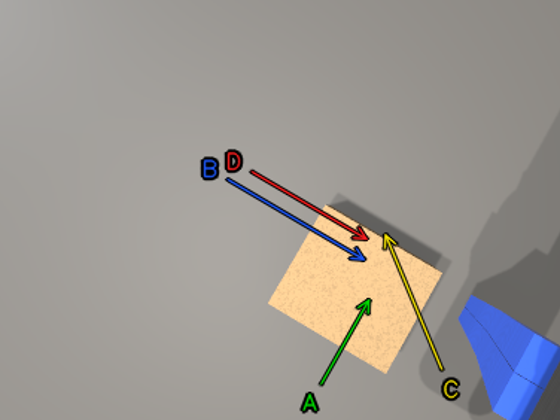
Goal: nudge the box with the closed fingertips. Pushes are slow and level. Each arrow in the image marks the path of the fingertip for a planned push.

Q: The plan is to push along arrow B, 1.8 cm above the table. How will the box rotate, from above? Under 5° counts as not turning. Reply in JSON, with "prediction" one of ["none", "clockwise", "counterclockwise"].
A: {"prediction": "clockwise"}
